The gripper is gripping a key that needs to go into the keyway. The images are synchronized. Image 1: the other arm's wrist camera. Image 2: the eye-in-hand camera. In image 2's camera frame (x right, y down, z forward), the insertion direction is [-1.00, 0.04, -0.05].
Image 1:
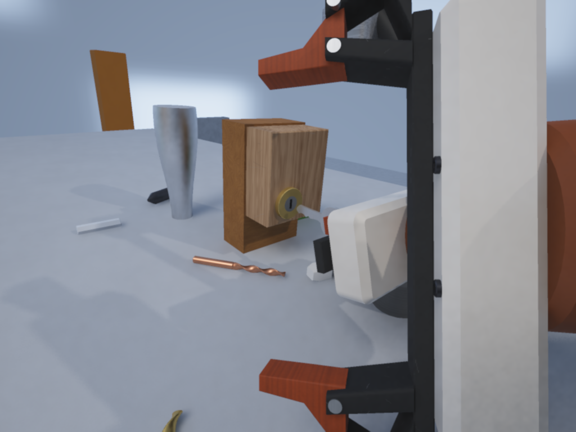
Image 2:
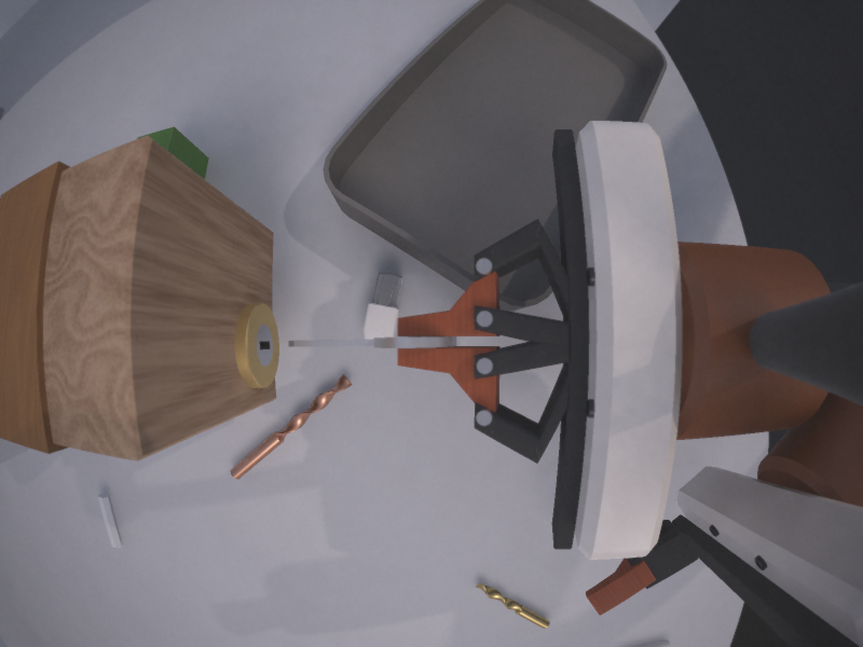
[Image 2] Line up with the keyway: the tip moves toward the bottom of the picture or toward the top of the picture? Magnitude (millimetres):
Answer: 0.4 mm down

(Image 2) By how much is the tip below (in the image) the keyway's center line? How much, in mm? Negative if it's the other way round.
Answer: -0.4

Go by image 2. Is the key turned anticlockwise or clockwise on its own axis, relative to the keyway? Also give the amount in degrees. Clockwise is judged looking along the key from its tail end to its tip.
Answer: 1° anticlockwise

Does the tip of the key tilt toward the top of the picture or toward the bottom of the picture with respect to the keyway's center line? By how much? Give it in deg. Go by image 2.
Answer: 1° up

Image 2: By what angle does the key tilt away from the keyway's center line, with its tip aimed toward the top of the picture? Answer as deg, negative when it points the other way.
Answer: +1
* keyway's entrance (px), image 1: (290, 203)
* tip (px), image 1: (297, 208)
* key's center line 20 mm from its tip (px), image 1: (313, 215)
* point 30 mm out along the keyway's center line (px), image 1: (315, 214)
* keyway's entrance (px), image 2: (264, 345)
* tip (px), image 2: (289, 343)
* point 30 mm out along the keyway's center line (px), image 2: (350, 342)
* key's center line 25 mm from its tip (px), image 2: (361, 342)
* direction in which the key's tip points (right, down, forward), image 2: [-1.00, 0.02, -0.02]
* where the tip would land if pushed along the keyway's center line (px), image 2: (266, 344)
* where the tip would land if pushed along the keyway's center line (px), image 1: (291, 205)

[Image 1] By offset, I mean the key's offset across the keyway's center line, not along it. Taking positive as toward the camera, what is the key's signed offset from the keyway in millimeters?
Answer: -1.0 mm

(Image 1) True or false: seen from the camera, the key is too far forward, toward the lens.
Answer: False
